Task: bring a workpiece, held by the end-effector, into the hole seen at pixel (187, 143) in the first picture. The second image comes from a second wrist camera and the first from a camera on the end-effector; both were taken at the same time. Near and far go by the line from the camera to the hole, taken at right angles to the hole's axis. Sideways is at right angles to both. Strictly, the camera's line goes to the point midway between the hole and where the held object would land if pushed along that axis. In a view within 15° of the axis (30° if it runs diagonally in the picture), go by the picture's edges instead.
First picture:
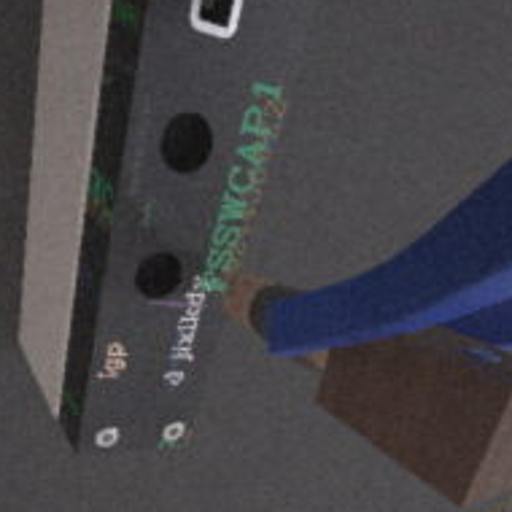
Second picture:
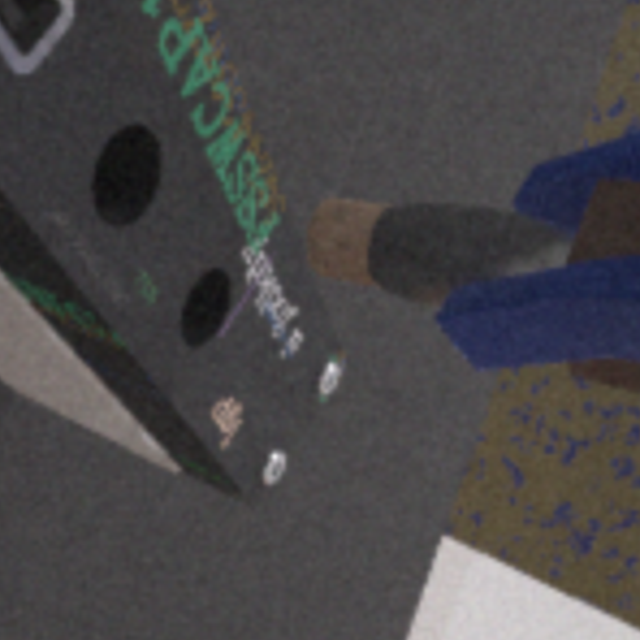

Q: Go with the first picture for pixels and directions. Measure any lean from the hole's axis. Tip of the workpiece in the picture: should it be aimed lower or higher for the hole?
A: higher

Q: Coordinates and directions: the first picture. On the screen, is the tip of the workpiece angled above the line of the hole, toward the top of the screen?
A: No

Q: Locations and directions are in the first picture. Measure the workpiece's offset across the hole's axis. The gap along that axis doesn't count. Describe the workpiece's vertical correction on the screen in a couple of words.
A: Move it up

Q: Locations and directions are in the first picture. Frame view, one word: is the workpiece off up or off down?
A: down

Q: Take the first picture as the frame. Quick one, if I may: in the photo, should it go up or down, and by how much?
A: Up, 12.2 mm

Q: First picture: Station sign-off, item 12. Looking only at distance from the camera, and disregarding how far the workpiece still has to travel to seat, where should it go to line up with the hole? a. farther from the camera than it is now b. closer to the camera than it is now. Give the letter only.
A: b
